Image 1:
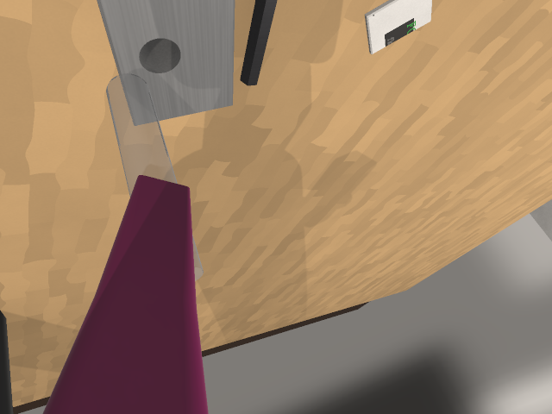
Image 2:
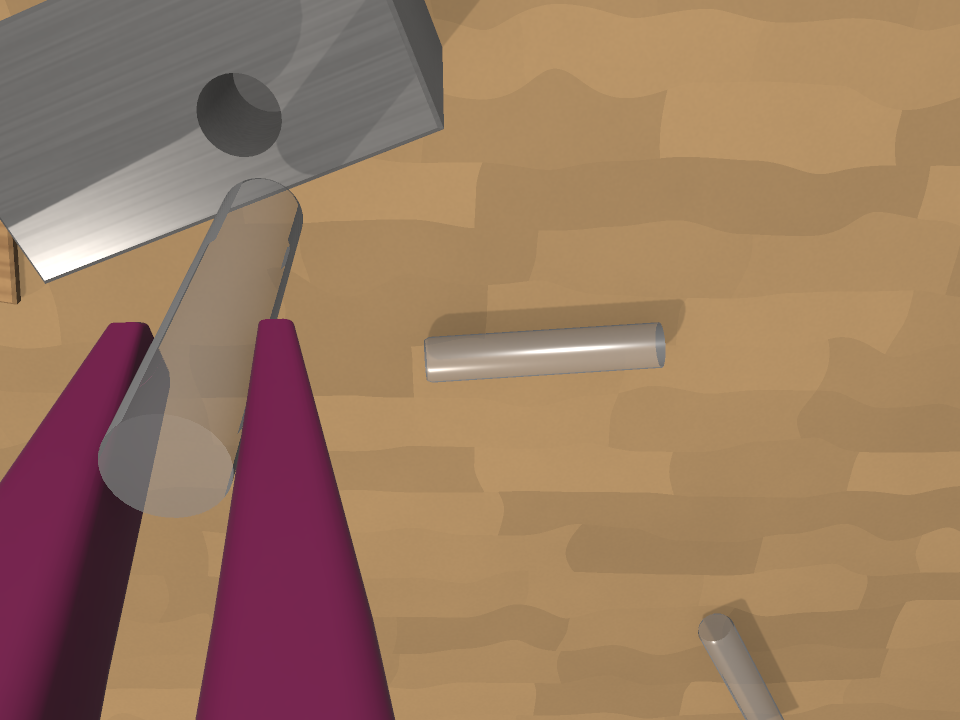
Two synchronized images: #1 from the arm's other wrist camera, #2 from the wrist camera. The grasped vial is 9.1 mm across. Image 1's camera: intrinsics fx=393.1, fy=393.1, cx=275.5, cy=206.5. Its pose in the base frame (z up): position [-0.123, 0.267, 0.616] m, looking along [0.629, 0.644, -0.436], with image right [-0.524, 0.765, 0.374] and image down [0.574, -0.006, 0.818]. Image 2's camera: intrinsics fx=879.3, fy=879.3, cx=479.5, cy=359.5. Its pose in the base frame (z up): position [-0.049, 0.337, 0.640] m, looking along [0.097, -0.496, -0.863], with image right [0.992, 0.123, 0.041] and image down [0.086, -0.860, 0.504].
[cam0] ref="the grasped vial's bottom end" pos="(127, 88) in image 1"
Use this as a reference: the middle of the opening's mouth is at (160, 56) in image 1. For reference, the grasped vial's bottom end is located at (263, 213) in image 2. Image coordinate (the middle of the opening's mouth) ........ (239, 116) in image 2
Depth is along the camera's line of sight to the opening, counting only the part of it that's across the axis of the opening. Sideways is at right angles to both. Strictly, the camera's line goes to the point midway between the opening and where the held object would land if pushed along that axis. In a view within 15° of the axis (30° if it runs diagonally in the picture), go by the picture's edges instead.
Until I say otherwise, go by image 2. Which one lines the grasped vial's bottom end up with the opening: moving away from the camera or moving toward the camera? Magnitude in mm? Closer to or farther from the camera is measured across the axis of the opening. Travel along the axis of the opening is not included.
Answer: Toward, 5 mm
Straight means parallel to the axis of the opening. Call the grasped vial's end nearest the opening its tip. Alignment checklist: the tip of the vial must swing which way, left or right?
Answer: right
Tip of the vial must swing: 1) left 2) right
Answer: 2
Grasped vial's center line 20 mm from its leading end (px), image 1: (145, 157)
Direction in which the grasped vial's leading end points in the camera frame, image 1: [-0.35, -0.83, 0.43]
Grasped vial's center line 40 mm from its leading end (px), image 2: (188, 410)
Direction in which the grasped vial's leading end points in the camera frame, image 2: [-0.07, -0.52, 0.85]
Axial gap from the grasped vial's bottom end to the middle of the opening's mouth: 9 mm
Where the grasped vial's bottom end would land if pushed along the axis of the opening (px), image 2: (275, 188)
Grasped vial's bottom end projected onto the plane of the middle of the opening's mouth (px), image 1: (119, 62)
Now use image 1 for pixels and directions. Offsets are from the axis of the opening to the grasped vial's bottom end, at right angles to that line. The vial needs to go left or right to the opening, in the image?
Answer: Right
